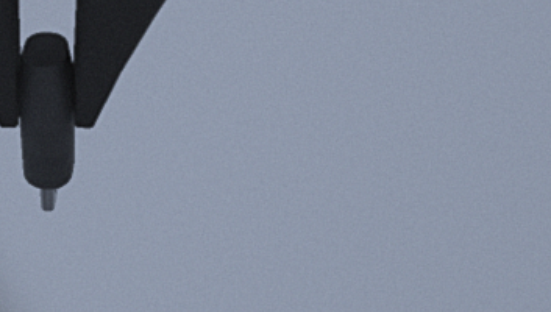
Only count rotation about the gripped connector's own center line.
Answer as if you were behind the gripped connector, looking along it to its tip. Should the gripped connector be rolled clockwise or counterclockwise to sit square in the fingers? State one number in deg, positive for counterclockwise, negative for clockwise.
9

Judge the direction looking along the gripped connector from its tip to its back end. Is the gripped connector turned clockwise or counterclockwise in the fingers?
counterclockwise

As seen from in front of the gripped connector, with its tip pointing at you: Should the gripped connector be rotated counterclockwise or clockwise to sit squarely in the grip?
clockwise

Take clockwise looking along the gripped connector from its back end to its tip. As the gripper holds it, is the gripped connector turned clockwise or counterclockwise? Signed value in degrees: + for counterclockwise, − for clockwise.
-9
